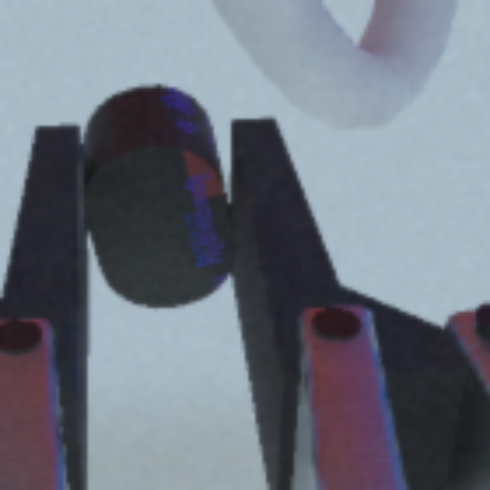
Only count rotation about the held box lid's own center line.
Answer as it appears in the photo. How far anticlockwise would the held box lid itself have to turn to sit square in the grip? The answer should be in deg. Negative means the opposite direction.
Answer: -12
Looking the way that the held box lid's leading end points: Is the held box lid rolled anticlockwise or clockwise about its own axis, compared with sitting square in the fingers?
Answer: Anticlockwise
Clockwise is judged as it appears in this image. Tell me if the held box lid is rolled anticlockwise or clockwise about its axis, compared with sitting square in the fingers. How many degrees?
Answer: 12° anticlockwise
